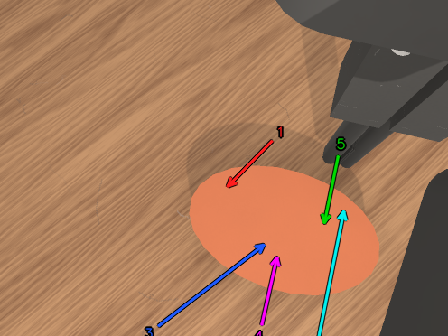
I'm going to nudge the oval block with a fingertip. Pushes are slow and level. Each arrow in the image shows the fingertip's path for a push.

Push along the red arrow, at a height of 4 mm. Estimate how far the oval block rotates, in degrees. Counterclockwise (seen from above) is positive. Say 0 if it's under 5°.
19
